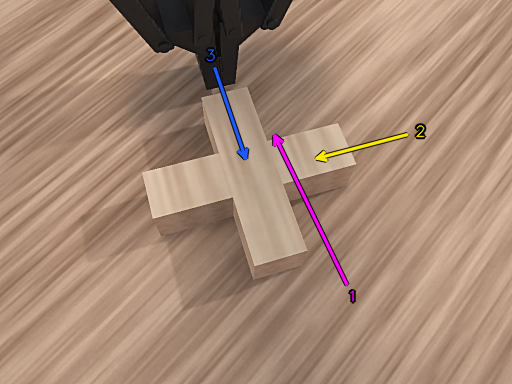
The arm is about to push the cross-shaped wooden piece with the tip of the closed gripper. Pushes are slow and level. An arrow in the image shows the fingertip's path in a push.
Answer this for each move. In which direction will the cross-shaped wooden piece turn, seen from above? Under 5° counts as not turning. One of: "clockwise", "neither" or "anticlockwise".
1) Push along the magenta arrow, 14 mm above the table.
anticlockwise
